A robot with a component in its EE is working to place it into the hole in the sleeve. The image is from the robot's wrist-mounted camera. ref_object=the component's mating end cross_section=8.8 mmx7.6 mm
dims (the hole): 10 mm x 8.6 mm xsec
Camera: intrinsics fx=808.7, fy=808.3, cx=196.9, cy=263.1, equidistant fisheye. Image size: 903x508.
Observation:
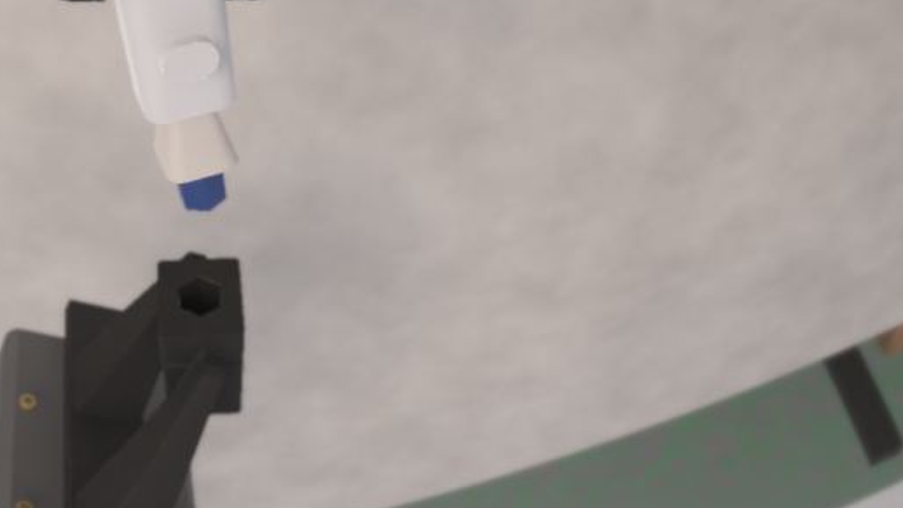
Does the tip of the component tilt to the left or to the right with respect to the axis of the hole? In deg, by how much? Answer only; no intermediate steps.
6° right
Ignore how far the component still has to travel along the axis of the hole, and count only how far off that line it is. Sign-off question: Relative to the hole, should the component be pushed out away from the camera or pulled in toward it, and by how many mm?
In toward the camera, 1 mm
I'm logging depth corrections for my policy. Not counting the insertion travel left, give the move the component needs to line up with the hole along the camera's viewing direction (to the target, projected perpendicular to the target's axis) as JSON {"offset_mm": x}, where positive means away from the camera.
{"offset_mm": -1}
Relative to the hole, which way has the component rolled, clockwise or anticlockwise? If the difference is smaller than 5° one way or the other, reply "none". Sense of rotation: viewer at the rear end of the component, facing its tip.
anticlockwise
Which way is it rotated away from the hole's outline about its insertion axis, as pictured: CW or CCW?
CCW
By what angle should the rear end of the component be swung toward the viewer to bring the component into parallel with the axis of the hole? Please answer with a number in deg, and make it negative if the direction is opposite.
8
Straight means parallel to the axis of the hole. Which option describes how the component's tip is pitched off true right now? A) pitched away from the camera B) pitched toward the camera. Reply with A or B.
B
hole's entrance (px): (199, 295)
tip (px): (203, 197)
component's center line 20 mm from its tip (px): (187, 105)
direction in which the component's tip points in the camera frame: [0.13, 0.69, 0.71]
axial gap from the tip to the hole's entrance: 30 mm
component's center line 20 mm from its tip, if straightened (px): (200, 115)
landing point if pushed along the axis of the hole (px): (206, 292)
